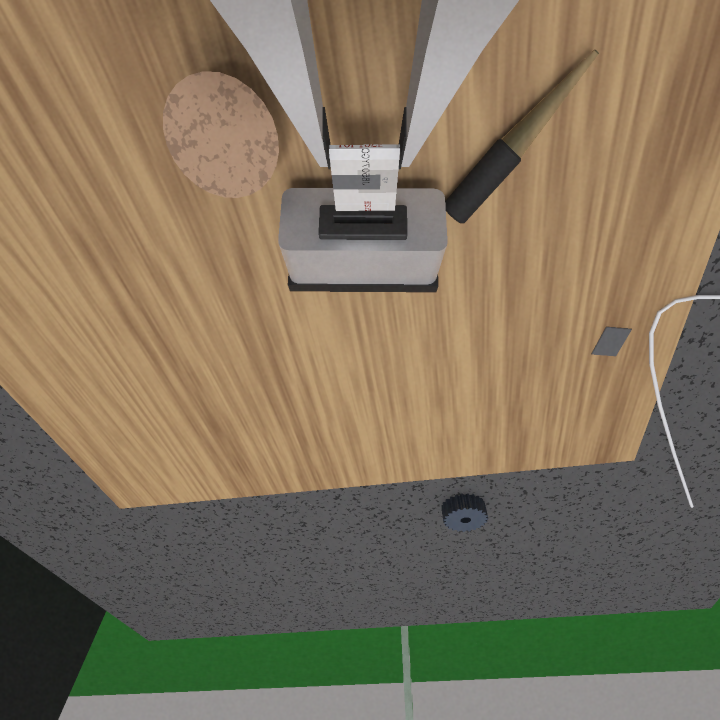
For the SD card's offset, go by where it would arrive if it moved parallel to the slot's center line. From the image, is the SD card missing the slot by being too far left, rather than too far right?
No
